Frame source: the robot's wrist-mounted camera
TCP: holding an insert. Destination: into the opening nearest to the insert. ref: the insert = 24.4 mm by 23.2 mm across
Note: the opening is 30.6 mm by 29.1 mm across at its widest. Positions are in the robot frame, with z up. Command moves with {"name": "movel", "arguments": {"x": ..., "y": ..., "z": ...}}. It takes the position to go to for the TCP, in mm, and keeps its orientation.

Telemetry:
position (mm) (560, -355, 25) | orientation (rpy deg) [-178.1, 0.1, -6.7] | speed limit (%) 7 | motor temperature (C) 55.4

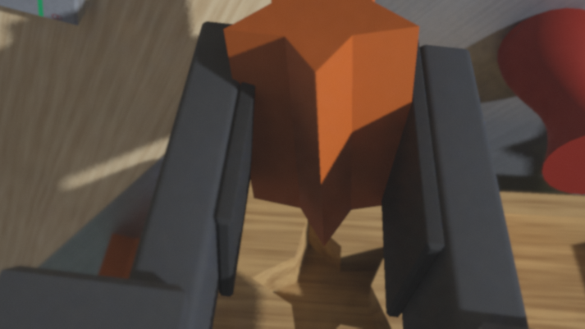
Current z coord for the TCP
25

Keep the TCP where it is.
{"name": "movel", "arguments": {"x": 560, "y": -355, "z": 25}}
